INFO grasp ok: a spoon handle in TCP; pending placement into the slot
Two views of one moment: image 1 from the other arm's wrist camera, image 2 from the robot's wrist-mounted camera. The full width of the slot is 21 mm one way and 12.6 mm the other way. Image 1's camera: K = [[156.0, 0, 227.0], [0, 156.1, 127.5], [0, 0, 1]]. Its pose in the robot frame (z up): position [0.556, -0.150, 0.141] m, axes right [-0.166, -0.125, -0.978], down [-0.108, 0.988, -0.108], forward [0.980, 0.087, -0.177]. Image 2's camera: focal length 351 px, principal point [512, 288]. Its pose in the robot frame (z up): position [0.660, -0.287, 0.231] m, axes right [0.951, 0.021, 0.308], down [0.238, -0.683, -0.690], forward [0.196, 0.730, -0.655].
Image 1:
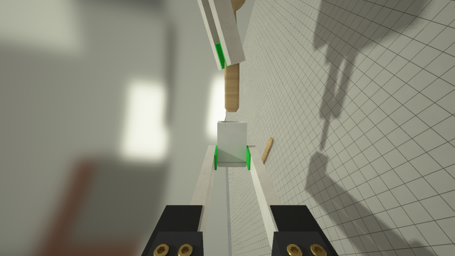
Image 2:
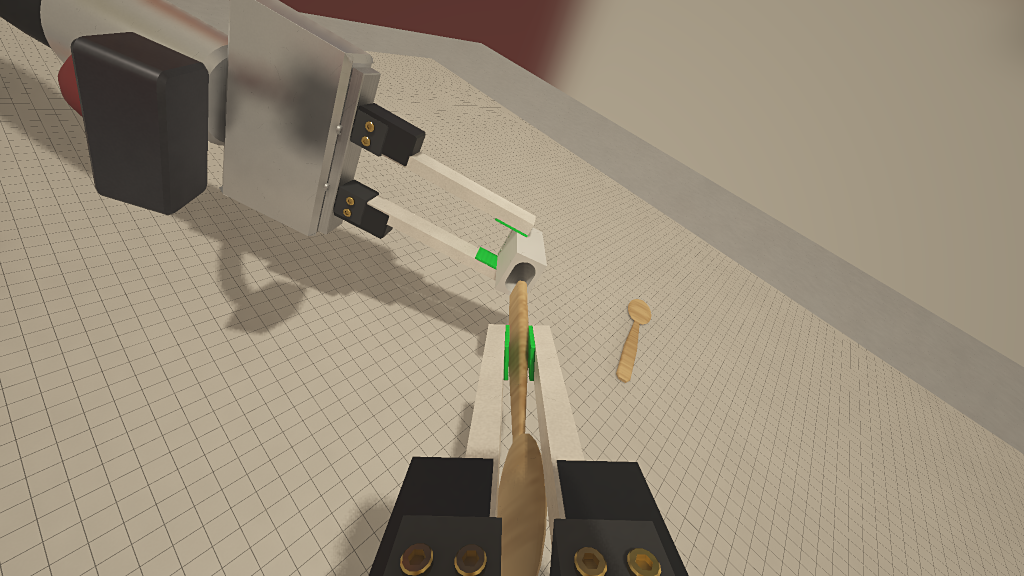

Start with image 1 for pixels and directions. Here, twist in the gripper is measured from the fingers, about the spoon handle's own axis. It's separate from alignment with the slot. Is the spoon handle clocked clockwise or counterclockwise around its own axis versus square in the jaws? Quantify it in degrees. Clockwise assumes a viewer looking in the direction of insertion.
26° clockwise

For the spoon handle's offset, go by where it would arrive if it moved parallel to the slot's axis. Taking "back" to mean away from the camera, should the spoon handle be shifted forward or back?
back

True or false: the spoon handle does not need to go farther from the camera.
False
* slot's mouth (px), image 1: [231, 121]
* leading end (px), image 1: [231, 112]
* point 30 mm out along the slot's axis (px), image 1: [231, 89]
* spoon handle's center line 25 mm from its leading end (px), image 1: [231, 84]
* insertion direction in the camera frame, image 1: [0.00, 0.99, 0.14]
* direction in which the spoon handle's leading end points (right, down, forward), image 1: [0.00, 0.99, 0.14]
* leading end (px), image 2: [518, 286]
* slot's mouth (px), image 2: [520, 278]
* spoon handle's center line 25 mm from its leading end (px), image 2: [518, 317]
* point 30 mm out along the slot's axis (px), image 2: [520, 313]
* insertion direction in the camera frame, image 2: [0.01, -0.58, 0.82]
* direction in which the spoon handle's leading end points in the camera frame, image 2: [0.01, -0.58, 0.82]
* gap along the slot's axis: 9.2 mm
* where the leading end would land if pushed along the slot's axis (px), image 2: [518, 276]
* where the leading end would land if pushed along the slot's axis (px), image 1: [231, 121]
